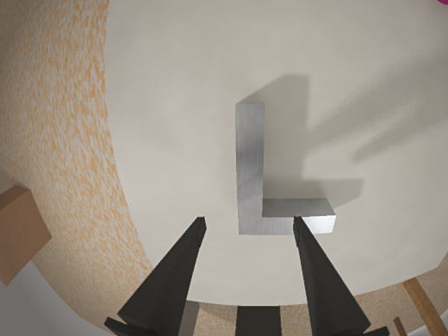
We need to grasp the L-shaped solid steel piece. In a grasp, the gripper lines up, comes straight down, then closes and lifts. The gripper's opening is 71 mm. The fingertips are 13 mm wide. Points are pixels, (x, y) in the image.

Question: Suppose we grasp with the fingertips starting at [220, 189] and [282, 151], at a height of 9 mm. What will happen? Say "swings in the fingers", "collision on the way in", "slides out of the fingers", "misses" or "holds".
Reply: swings in the fingers
